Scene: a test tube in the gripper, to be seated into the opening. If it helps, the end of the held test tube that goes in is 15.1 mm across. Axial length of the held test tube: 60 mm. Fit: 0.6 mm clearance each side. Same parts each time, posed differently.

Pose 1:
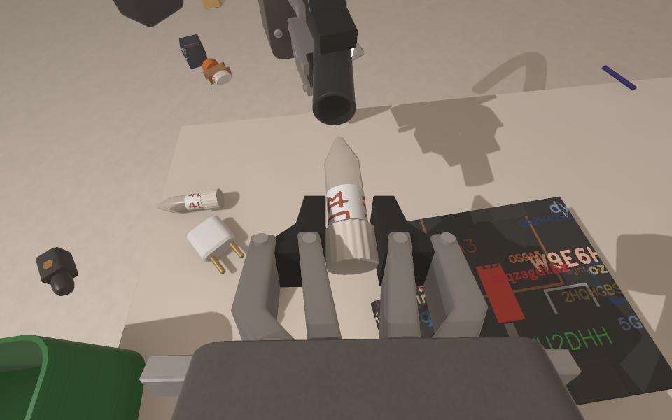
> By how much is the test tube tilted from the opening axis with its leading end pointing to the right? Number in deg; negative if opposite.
-3
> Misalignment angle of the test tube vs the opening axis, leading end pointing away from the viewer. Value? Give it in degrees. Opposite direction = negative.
1
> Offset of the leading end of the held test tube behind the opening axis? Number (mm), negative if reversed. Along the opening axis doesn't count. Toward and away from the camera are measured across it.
7.4
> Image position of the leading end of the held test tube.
(339, 139)
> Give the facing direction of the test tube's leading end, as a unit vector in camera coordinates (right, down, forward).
[-0.08, -0.88, 0.48]

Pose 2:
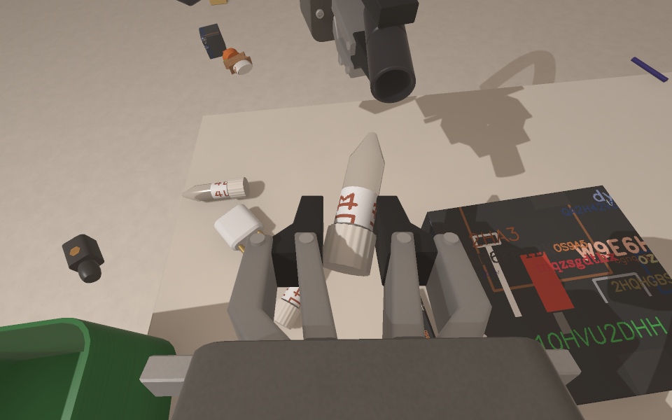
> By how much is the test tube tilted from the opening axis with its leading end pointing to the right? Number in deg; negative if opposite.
15
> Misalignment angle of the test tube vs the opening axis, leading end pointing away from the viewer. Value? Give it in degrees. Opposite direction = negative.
-4
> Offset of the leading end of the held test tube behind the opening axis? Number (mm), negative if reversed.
8.5
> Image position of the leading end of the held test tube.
(372, 134)
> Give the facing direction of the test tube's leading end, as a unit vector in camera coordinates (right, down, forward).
[0.22, -0.91, 0.34]

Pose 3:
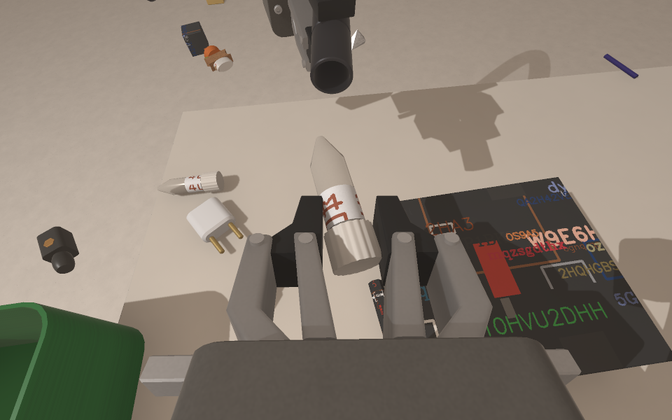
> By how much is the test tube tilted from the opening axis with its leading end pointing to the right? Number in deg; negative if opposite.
-14
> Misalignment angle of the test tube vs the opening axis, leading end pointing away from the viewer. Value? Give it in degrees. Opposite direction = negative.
-1
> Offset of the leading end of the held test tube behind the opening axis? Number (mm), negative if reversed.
11.9
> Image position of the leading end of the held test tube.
(320, 138)
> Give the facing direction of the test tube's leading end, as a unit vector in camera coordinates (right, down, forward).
[-0.26, -0.87, 0.42]

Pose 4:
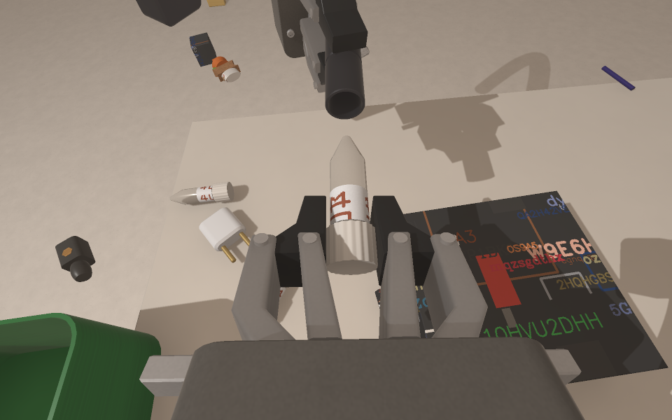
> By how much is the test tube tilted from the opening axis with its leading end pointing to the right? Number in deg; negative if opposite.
0
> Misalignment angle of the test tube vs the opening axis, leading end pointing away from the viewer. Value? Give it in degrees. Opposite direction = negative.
0
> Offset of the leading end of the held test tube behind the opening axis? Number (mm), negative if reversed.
0.0
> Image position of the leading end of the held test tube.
(346, 138)
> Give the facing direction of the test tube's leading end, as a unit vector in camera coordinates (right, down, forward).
[-0.01, -0.89, 0.46]

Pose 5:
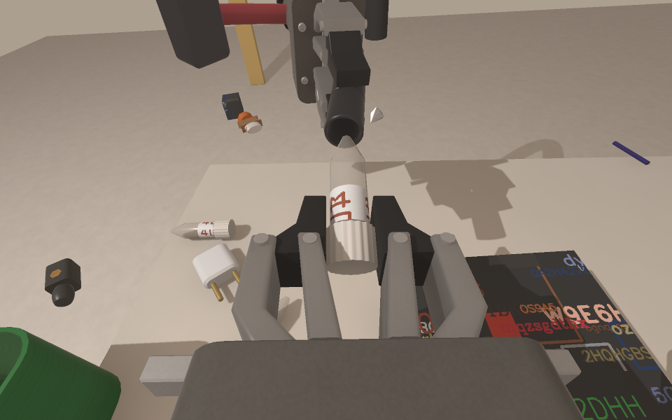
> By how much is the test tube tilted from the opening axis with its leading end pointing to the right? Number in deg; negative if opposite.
-6
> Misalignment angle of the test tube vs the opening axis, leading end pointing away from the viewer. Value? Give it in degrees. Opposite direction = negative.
-13
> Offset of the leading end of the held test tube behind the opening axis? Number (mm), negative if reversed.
-4.8
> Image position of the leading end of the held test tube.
(346, 138)
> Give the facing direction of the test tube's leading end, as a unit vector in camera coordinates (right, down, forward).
[-0.01, -0.89, 0.46]

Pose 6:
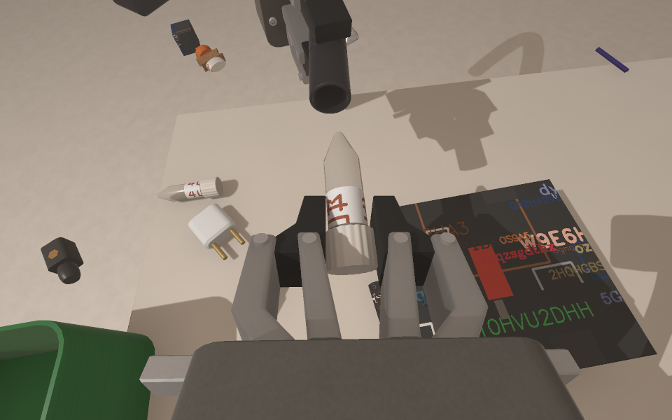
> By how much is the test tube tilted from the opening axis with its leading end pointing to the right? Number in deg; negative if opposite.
-2
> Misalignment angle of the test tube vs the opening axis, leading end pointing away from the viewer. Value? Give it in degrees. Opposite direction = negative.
-3
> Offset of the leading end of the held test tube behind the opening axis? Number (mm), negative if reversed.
1.7
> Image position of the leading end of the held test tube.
(338, 134)
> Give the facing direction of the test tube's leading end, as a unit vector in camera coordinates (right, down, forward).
[-0.08, -0.92, 0.37]

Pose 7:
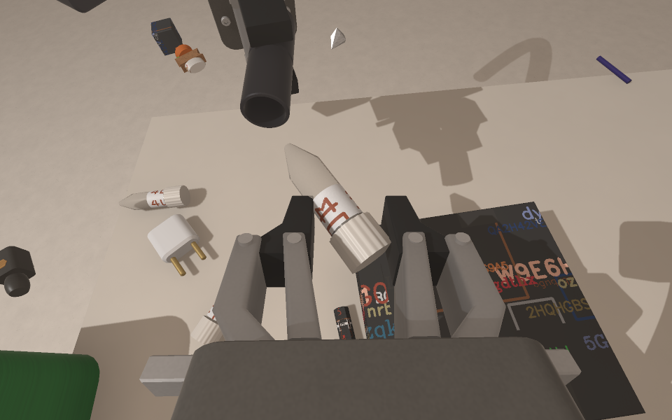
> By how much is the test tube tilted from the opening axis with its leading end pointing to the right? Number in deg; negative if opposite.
-34
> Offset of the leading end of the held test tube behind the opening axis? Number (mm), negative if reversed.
11.8
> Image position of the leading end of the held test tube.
(287, 146)
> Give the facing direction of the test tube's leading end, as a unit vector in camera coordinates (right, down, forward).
[-0.57, -0.76, 0.31]
